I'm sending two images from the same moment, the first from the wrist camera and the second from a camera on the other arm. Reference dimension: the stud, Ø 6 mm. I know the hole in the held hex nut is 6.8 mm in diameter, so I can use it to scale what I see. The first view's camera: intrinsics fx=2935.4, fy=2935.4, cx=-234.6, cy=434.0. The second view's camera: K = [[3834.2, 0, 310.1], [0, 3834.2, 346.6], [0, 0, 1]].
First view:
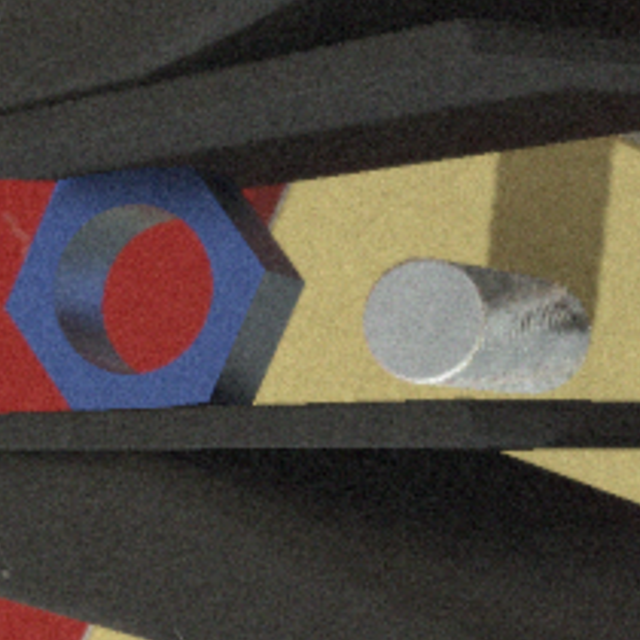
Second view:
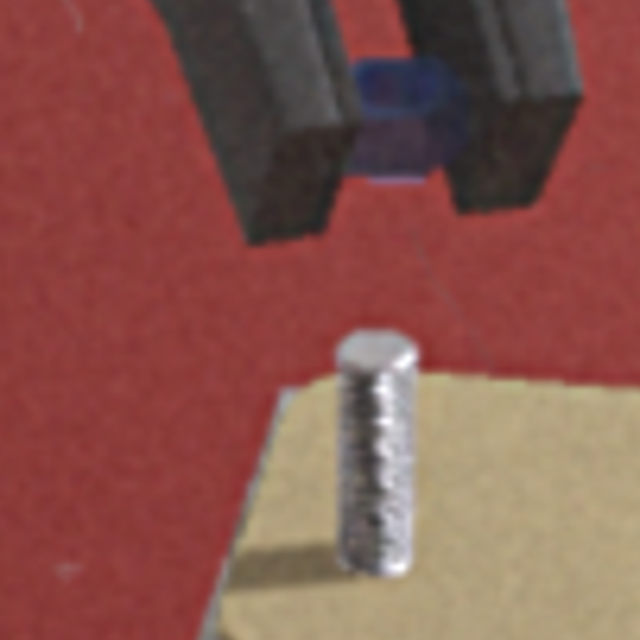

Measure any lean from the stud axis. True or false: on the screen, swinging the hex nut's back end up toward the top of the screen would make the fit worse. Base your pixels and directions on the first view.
True
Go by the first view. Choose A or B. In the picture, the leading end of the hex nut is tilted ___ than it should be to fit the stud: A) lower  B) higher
A
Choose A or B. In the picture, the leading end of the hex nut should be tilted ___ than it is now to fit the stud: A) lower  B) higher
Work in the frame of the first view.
B
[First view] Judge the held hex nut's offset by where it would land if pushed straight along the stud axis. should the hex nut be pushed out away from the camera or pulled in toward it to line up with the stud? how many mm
pulled in toward the camera, 4 mm
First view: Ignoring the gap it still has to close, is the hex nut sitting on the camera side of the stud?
No
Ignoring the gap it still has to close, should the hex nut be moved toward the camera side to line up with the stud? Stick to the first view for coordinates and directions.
Yes
